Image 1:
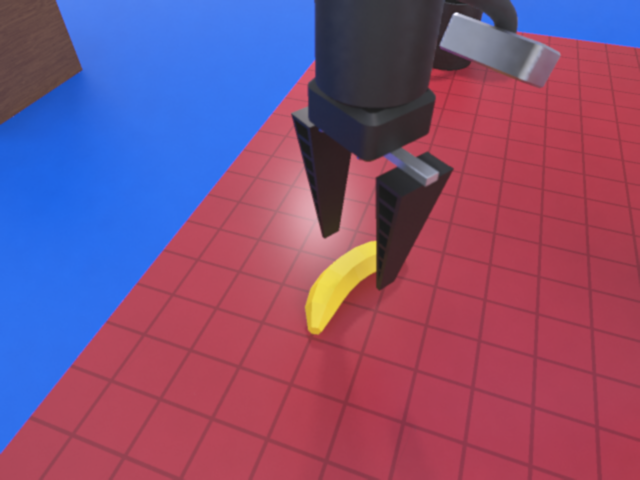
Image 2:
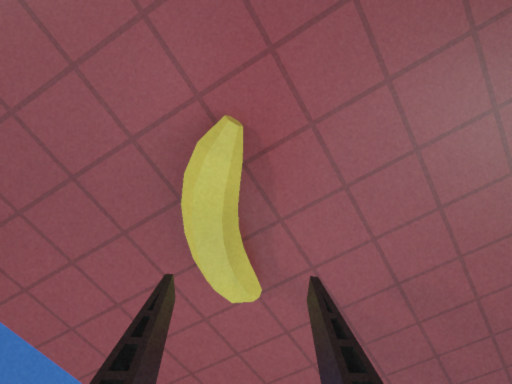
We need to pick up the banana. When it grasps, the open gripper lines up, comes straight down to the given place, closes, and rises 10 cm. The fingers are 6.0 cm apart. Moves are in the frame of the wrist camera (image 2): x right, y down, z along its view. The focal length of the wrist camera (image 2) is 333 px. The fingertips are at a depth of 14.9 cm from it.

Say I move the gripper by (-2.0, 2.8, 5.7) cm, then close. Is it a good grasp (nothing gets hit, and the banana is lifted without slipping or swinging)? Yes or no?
No

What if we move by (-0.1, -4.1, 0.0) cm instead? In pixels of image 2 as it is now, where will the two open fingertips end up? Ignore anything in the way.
(172, 195) and (305, 198)

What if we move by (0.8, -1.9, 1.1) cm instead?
(197, 241) and (322, 243)
